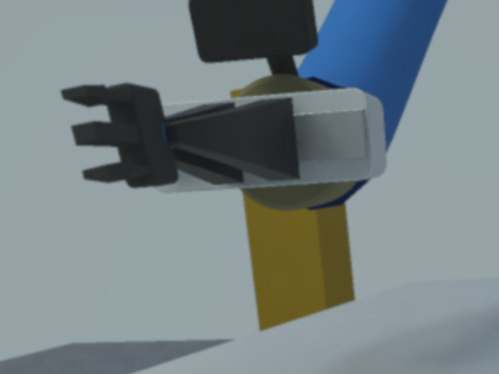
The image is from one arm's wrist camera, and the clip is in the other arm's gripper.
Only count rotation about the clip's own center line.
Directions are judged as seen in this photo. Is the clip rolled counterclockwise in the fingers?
yes

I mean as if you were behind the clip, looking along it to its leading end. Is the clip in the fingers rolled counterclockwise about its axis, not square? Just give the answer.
no

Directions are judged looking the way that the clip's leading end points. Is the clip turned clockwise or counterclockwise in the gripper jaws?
clockwise
